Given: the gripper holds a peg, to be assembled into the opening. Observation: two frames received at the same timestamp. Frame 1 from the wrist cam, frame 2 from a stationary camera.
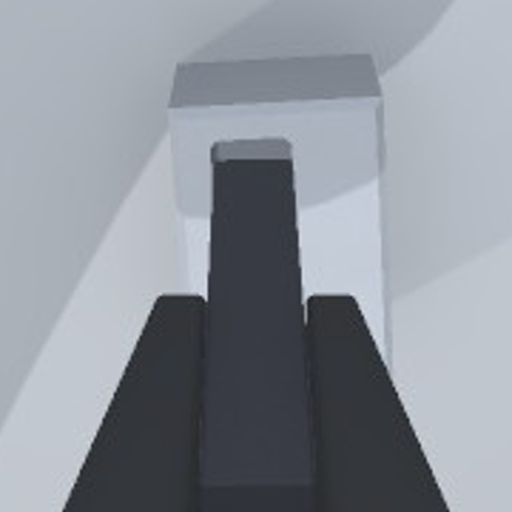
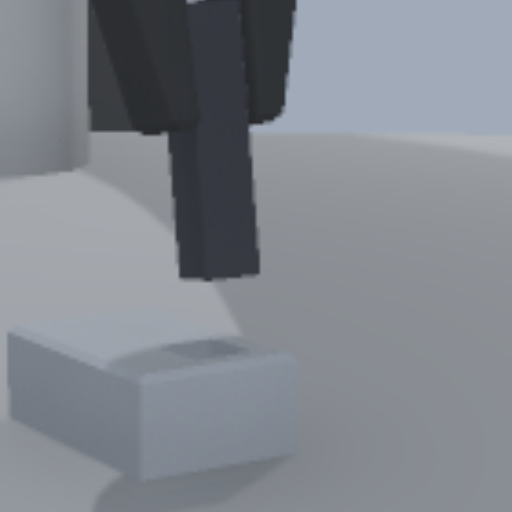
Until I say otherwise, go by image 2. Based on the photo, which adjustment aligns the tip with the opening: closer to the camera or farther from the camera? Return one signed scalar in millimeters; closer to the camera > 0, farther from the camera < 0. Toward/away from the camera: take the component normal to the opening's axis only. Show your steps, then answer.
Image 2: tip at [219, 276], opening at [204, 349]
Image 1: tip at [253, 191], opening at [252, 176]
Let g be the gap along the axis, d the offset away from image 2's camera, and s the offset to the right in image 2
s ≈ 3.0 mm
In image 2 it looks 14.1 mm out along the axis: 0.97 g + 0.23 d = 14.1
In image 1 it looks 2.2 mm out along the axis: 0.48 g + 0.76 d - 0.44 s = 2.2
Solving: g = 15.8 mm, d = -5.4 mm
Answer: -5.4

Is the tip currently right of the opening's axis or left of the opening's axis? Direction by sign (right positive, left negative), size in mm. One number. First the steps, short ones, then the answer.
Tip at [219, 276], opening at [204, 349]
Gap along the axis ≈ 15.8 mm
Pushed straight in, it lands at [219, 355]
Its miss has a component of 15.3 px right
Scale that way ≈ 5.12 px/mm
Offset = 15.3 / 5.12 = 3.0 mm
Answer: +3.0

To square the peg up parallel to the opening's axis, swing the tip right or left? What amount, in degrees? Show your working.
Tip at [219, 276]
50 mm back along its center line: [199, 19]
If it were straight, that would be at [220, 18]
The difference has a component of 20.9 px left
At about 5.3 px/mm, that's 20.9 / 5.3 = 3.9 mm
Its tail end leans asin(3.9 / 50) = 4° that way, so its tip points right
Answer: 4 degrees left

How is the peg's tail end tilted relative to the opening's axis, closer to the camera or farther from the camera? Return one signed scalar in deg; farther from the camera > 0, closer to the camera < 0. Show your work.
If it were straight, the peg would be seen about 79° from end-on
It's seen about 85° from end-on
Its tail end leans 85 - 79 = 6° farther from the camera, so its tip points closer to the camera
Answer: +6
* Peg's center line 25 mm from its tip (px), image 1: [254, 316]
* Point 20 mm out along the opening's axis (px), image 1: [252, 244]
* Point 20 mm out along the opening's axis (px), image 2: [204, 250]
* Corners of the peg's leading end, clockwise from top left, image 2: [177, 279], [230, 272], [262, 274], [208, 281]
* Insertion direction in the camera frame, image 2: [0.03, 0.98, 0.20]
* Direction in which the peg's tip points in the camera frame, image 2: [0.09, 0.99, 0.07]
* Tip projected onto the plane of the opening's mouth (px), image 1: [253, 143]

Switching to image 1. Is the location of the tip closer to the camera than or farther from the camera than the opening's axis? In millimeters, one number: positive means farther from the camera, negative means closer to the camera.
-6.1

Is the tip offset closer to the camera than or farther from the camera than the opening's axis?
Closer

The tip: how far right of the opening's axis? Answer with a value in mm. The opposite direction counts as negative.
+0.1
